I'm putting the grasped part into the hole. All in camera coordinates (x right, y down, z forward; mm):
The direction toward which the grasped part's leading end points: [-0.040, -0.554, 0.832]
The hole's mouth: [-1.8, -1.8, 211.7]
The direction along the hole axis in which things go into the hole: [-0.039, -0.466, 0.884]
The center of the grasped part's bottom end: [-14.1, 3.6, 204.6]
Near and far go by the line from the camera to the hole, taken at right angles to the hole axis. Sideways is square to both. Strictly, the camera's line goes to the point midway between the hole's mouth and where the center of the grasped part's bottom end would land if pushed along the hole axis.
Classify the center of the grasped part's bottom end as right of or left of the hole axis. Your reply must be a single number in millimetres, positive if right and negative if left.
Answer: -13

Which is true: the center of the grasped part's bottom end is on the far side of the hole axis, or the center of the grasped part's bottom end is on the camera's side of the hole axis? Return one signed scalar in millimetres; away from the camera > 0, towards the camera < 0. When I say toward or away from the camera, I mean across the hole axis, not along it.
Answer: 2

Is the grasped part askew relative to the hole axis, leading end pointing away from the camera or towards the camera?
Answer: Towards

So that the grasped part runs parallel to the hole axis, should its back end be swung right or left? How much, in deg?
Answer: 0°
